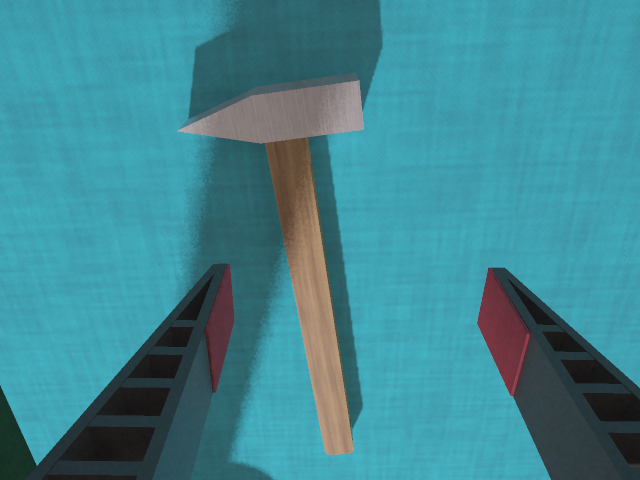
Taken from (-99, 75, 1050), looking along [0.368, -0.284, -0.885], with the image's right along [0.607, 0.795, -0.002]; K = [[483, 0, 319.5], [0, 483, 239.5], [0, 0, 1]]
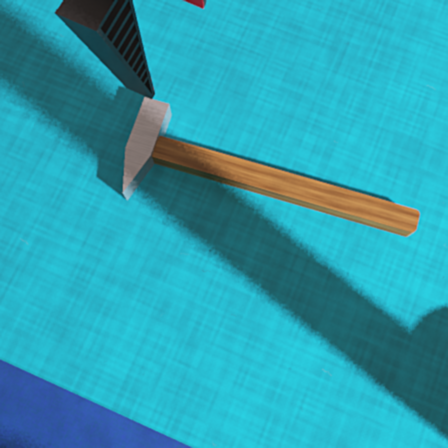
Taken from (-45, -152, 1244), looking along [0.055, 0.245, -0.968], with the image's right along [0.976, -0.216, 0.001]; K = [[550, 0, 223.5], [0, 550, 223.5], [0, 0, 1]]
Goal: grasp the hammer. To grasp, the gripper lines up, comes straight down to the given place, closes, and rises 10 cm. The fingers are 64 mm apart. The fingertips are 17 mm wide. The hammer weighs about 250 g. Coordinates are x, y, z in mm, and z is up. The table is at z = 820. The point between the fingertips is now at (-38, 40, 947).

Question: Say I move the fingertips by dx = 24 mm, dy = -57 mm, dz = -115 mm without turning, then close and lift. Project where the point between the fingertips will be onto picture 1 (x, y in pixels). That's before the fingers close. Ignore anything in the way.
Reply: (280, 255)

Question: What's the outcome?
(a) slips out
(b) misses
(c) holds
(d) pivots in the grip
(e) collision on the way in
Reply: c
